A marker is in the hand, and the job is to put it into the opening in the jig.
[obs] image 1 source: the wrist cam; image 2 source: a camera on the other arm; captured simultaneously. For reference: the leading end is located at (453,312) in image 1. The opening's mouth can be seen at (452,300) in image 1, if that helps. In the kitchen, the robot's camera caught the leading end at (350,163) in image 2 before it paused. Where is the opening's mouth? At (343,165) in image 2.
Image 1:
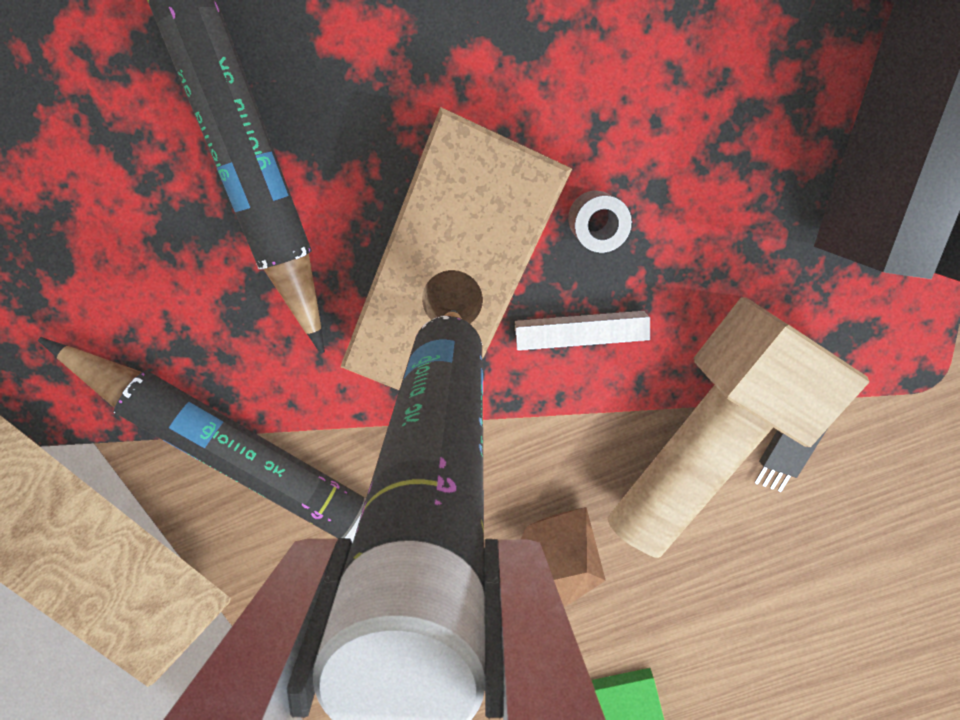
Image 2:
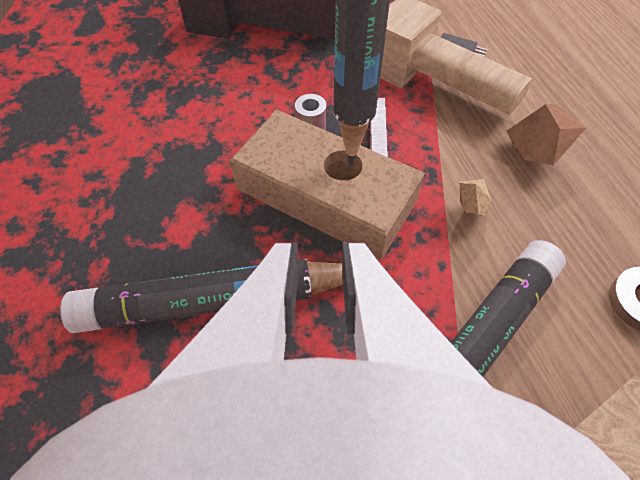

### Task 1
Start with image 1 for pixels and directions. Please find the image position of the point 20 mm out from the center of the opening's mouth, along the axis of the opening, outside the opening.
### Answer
(449,318)
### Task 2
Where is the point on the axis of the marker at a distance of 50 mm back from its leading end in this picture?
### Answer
(445,369)
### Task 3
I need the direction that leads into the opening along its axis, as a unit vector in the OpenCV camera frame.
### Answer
[0.00, -0.35, 0.94]
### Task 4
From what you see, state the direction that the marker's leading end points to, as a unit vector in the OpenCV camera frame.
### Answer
[0.00, -0.35, 0.94]
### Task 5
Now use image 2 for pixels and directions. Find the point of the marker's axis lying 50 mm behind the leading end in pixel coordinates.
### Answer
(356,83)
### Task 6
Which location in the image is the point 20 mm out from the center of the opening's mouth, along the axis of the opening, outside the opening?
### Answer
(344,136)
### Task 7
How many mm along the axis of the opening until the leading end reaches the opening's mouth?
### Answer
1.3 mm
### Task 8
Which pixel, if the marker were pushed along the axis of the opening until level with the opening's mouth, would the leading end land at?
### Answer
(350,165)
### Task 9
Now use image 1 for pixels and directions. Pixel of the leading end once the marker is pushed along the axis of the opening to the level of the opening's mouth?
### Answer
(453,311)
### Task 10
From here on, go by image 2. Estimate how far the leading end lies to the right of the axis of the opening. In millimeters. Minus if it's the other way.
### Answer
3.8
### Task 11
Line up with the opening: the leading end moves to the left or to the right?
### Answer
Left
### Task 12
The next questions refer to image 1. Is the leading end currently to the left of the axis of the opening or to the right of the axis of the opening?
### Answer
Right
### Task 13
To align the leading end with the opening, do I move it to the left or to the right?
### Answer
Left
